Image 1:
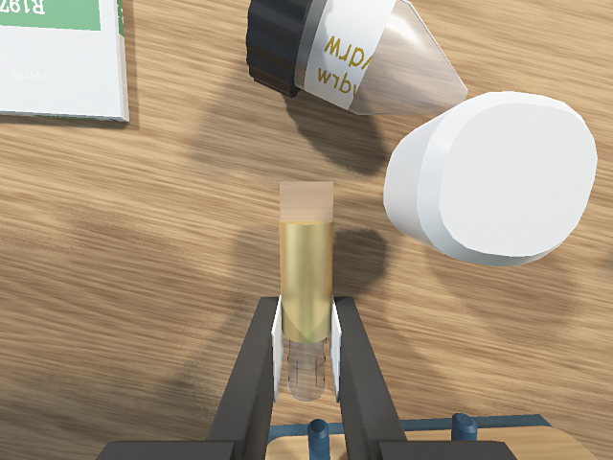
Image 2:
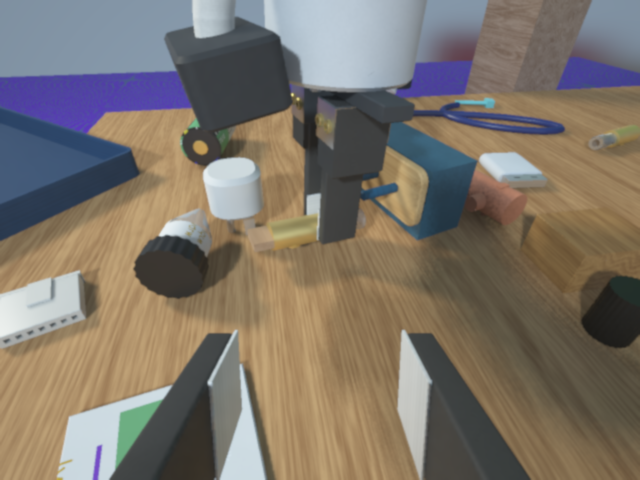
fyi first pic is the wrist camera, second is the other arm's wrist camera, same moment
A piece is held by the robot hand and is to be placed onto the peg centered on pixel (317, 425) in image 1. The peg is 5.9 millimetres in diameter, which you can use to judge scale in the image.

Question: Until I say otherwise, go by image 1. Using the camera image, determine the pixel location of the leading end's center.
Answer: (306, 386)
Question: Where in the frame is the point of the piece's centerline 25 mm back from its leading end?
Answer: (306, 316)
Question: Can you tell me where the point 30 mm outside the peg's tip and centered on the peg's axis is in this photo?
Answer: (312, 324)
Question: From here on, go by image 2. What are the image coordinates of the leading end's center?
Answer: (360, 218)
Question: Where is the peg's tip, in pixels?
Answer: (361, 196)
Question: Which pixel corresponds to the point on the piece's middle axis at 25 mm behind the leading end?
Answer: (321, 226)
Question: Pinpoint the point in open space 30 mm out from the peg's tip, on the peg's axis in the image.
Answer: (314, 208)
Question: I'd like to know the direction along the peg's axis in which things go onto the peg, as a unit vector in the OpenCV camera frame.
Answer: [0.90, -0.27, 0.35]
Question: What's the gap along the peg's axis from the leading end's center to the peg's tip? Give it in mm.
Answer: 1.1 mm
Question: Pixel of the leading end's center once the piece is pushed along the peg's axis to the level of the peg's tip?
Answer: (362, 217)
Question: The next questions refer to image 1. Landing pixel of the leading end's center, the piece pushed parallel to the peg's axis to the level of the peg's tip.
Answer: (306, 389)
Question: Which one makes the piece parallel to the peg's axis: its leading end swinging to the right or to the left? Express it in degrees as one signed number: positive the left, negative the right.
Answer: -3
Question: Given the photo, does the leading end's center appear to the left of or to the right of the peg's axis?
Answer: left
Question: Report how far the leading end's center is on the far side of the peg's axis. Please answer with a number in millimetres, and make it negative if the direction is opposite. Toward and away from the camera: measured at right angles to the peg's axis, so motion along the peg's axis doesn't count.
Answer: 12.9
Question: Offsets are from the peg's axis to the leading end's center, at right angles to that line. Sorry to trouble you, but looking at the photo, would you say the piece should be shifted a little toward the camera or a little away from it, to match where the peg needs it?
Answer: toward
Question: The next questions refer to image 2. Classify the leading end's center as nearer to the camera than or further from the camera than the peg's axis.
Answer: further
